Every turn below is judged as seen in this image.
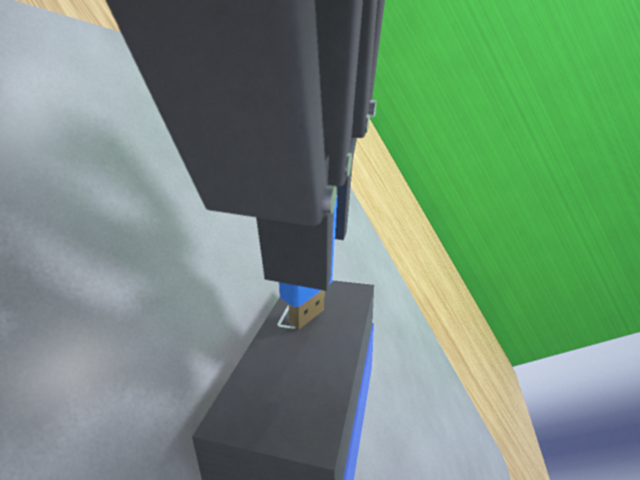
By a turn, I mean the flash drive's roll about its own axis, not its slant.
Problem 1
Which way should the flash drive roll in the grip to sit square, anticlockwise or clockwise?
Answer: anticlockwise
